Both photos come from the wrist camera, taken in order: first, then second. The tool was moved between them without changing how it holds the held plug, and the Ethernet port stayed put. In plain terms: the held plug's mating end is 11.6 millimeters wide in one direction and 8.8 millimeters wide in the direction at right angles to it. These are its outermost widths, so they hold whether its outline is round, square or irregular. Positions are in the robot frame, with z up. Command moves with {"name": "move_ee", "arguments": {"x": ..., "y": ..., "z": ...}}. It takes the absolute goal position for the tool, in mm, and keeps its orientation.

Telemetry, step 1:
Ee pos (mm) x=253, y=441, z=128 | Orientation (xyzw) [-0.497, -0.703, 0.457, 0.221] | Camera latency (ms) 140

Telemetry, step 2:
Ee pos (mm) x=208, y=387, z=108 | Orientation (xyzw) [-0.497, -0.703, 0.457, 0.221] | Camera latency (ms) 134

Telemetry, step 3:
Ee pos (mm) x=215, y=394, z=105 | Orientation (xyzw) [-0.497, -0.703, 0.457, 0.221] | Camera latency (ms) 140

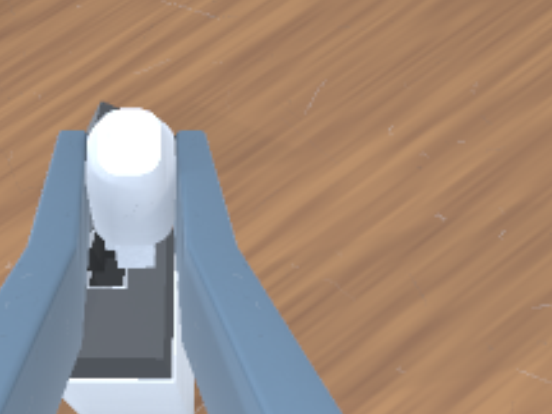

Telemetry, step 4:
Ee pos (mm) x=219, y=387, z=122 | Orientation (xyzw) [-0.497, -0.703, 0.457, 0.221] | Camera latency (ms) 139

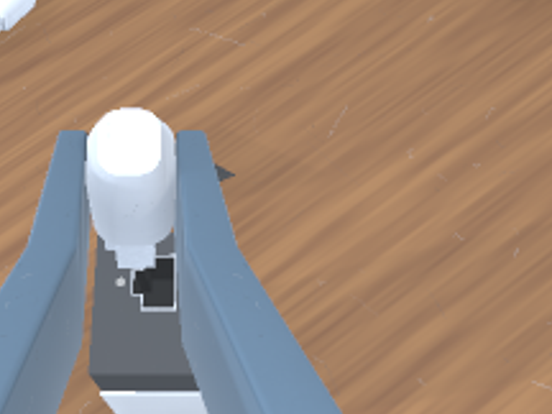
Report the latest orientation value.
[-0.497, -0.703, 0.457, 0.221]
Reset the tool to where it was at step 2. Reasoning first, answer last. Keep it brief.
Now at x=219, y=387, z=122
Move by x=-11, y=0, z=-14
x: 219 - 11 = 208
y: 387 + 0 = 387
z: 122 - 14 = 108
Answer: {"name": "move_ee", "arguments": {"x": 208, "y": 387, "z": 108}}
